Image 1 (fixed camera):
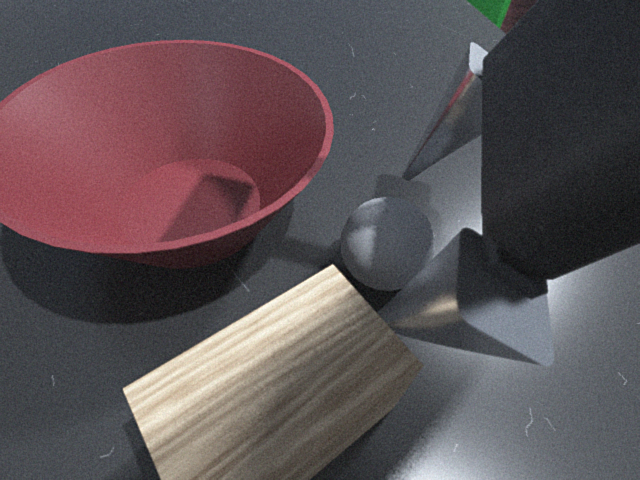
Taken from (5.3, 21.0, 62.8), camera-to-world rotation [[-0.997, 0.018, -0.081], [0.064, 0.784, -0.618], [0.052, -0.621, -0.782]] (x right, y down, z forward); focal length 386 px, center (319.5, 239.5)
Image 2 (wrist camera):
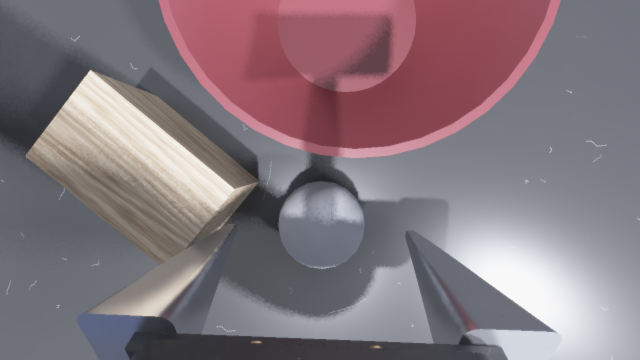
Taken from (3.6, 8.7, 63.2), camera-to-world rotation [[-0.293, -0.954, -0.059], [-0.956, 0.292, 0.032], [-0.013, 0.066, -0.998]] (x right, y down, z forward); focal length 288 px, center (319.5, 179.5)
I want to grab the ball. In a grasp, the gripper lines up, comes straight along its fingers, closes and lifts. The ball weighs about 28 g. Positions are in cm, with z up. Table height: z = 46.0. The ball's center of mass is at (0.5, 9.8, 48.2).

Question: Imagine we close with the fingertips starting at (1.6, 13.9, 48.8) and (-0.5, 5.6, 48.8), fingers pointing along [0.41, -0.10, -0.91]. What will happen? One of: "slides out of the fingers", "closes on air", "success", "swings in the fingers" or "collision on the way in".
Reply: success
